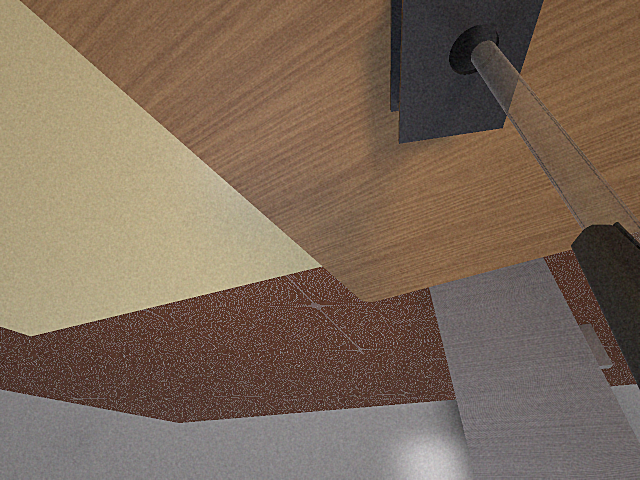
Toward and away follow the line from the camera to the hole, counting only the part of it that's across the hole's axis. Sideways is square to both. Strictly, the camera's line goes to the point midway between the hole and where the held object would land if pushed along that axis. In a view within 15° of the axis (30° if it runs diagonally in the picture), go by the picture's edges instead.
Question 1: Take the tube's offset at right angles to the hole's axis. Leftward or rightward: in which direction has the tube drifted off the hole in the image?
Rightward

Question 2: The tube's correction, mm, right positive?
-2.2 mm

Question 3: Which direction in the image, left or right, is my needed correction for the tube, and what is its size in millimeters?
Left, 2.2 mm
